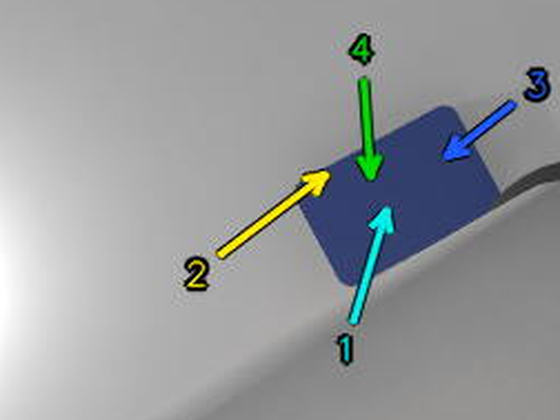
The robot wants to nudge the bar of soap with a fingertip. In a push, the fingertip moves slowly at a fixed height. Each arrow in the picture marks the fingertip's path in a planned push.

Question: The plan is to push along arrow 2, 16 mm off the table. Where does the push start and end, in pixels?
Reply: From (220, 254) to (324, 175)

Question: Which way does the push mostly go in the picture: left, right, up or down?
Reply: right

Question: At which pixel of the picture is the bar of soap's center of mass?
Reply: (399, 195)

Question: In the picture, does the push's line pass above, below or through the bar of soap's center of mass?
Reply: Above it

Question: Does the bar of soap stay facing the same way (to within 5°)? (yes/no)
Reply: no
